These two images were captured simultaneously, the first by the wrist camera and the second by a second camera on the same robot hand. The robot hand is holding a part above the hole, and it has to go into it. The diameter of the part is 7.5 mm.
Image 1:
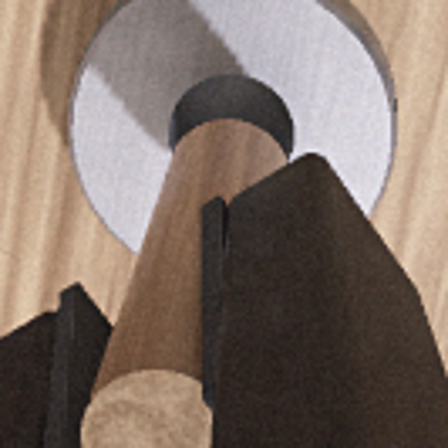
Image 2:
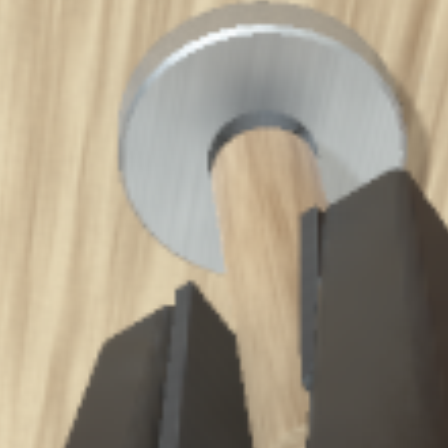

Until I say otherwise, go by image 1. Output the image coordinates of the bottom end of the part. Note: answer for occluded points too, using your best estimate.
(229, 177)

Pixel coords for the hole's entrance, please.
(231, 135)

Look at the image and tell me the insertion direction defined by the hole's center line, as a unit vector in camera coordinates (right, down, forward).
[0.06, -0.41, 0.91]

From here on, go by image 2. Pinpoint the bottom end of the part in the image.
(265, 176)

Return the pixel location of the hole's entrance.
(263, 159)

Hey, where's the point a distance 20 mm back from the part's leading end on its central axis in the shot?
(297, 330)

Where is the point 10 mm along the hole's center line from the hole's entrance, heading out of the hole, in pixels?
(270, 232)

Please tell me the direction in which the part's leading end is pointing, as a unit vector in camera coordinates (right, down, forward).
[-0.11, -0.54, 0.83]

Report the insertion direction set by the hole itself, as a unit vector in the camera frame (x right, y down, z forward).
[-0.06, -0.57, 0.82]

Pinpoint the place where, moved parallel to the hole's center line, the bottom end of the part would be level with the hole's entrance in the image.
(262, 145)

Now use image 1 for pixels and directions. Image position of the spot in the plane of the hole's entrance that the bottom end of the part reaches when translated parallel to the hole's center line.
(232, 153)

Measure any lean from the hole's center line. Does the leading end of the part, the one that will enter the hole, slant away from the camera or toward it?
toward

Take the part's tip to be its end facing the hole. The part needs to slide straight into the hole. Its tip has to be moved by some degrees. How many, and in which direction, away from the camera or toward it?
2 degrees, away from the camera.

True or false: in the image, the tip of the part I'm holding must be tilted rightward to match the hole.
False

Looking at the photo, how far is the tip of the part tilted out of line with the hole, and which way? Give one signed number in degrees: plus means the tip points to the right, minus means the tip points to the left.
2°

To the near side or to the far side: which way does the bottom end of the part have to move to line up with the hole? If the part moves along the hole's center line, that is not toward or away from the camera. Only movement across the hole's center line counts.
near side

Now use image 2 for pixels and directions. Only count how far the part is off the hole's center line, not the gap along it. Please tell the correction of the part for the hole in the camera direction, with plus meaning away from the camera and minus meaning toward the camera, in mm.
+1.2 mm

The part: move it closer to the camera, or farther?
Farther

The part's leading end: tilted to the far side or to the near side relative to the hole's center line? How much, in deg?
far side, 1 degree

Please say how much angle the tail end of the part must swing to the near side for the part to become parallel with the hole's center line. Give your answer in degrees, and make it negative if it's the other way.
-1
